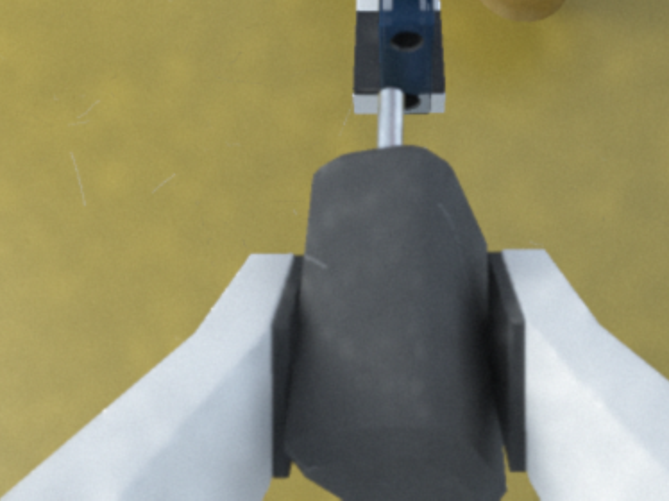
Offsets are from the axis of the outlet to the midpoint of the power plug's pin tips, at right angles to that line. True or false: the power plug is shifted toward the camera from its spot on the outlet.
False
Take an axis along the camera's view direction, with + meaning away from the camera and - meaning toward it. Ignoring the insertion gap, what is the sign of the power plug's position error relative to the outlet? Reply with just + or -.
+
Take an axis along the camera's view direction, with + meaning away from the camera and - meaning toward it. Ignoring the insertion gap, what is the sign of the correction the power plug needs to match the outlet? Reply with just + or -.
-
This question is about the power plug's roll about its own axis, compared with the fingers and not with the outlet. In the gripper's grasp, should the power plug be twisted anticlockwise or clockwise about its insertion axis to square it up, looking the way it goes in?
Clockwise
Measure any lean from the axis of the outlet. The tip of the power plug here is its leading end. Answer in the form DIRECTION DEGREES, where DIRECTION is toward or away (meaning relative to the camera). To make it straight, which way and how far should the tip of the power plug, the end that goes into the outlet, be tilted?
toward 2
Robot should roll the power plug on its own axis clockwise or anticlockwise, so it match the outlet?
clockwise
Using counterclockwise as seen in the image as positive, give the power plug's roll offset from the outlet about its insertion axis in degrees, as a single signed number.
16
